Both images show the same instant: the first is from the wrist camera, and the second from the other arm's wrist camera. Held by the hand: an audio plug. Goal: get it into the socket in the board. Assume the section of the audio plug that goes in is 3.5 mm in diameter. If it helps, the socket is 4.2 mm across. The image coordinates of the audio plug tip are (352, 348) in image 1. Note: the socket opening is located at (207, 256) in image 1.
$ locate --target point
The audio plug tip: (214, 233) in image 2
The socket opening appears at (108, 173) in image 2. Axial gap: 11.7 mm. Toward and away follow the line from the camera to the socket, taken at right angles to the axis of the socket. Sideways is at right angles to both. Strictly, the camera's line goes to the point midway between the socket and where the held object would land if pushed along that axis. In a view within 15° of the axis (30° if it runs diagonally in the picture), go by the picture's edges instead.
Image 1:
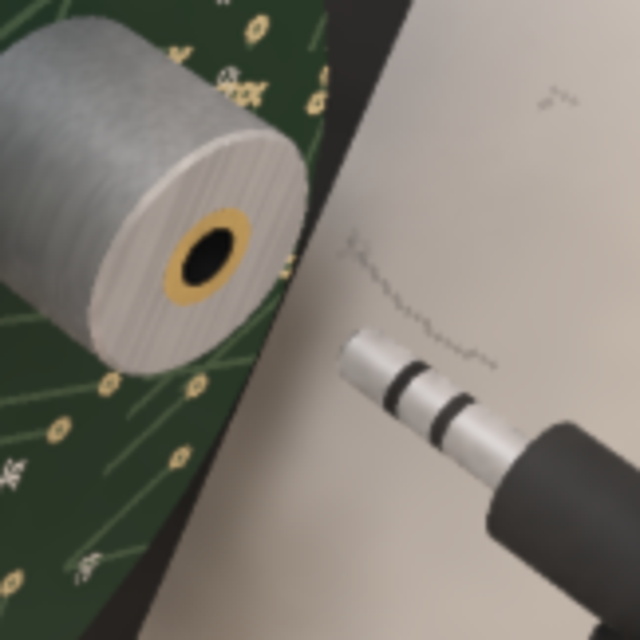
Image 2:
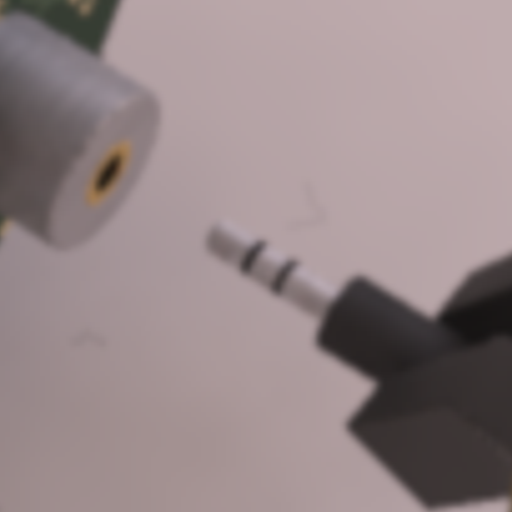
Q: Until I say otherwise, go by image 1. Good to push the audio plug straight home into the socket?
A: No. Move the audio plug 0.07 cm down in the image. Then guide it straight in.
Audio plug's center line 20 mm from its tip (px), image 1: (617, 541)
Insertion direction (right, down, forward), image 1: [-0.77, -0.47, 0.43]
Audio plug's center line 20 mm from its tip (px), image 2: (394, 345)
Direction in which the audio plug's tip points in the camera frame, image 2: [-0.80, -0.52, 0.31]
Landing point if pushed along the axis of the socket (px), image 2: (112, 170)
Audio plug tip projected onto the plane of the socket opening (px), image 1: (214, 247)
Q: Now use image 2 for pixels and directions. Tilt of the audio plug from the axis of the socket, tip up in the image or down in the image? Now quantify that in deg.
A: 0 deg
